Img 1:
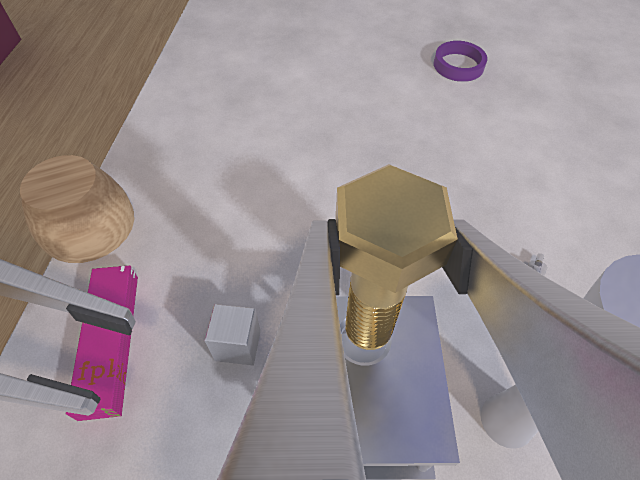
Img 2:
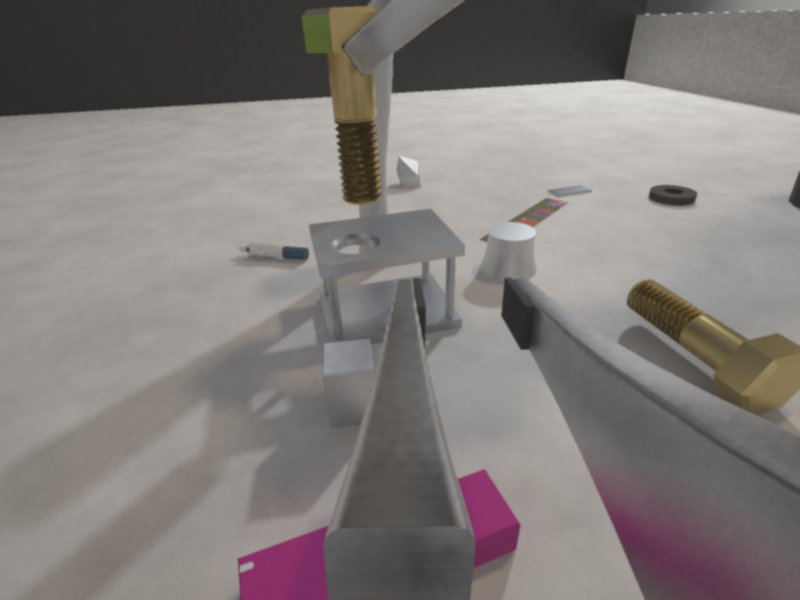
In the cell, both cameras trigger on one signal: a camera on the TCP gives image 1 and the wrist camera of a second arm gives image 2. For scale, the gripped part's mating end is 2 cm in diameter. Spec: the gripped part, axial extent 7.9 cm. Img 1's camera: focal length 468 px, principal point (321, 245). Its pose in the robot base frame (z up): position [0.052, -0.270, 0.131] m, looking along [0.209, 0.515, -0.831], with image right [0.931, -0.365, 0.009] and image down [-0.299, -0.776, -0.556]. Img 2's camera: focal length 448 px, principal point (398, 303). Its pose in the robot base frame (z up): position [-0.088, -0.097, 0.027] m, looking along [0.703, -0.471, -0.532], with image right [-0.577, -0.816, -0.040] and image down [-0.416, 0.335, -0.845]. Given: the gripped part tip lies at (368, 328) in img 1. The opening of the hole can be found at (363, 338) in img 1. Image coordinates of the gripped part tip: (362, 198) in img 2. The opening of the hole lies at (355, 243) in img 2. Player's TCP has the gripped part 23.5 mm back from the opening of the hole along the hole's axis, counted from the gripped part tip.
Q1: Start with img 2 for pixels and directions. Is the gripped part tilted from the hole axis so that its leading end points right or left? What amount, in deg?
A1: 0°
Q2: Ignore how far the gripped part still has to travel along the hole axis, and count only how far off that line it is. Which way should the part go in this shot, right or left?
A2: It should go left.
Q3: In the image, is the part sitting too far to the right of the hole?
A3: Yes
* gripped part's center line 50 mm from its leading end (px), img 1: (383, 264)
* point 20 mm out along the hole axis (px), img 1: (367, 319)
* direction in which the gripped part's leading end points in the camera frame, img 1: [-0.01, 0.56, 0.83]
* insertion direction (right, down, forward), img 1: [-0.01, 0.56, 0.83]
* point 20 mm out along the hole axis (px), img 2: (352, 206)
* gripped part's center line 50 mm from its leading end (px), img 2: (352, 88)
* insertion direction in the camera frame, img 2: [0.04, 0.85, 0.53]
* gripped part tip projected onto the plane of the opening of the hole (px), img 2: (365, 241)
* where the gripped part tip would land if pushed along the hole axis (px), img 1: (363, 349)
